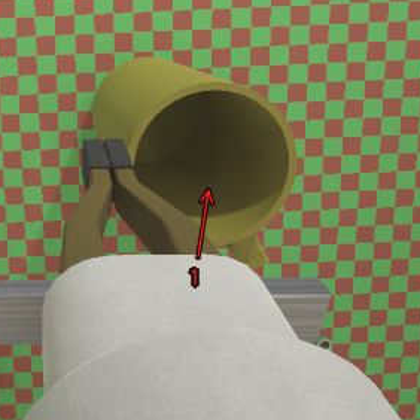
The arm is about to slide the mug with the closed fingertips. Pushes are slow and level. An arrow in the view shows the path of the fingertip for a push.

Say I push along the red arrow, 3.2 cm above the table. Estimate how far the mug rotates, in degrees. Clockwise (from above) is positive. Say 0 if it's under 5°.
-13
